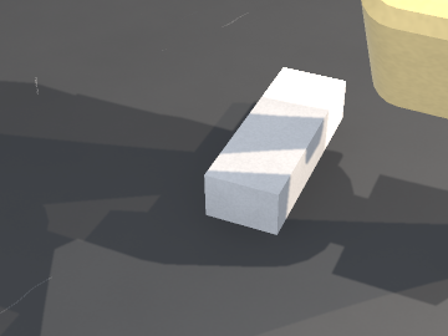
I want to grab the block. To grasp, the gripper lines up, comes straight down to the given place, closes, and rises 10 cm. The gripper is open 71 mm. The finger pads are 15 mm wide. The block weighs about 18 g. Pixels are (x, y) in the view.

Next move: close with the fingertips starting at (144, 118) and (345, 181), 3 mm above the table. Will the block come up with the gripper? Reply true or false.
true
